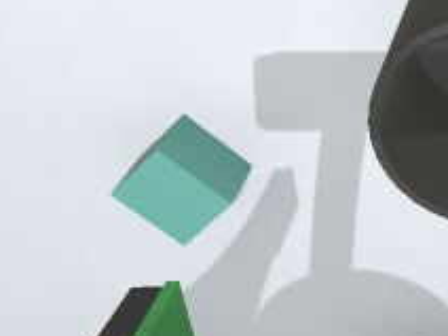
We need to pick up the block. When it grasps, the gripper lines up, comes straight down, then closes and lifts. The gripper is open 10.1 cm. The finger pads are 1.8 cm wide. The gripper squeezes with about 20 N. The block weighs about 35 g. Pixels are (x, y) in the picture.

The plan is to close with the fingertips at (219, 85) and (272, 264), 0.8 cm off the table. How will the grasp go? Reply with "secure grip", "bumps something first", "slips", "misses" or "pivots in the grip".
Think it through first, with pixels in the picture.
Way in: clear.
The fingers overlap it by 2.1 cm from their tips.
They meet a corner or a slope.
That's too steep for friction to hold.
Answer: slips
